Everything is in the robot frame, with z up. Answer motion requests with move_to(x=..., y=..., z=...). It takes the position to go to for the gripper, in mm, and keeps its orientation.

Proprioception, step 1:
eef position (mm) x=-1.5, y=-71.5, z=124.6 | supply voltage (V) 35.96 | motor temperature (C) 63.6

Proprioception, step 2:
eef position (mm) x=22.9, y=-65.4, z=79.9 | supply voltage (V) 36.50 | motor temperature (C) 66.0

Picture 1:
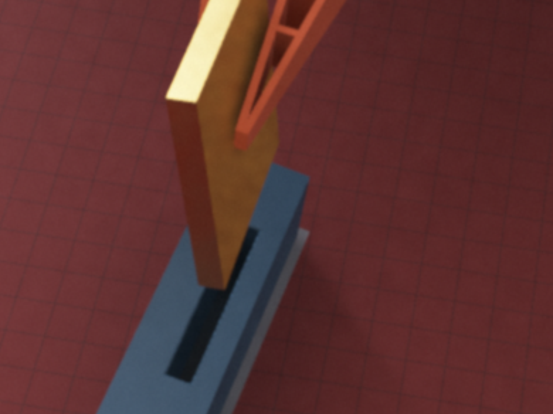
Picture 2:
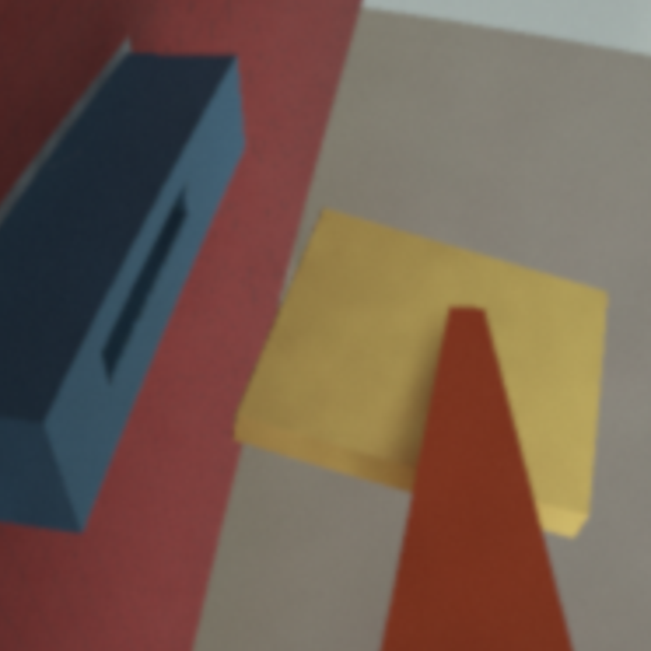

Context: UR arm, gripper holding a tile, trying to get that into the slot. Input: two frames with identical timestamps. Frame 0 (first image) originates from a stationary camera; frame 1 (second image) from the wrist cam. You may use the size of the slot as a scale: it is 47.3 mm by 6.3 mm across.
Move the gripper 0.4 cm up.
move_to(x=22.9, y=-65.4, z=83.9)
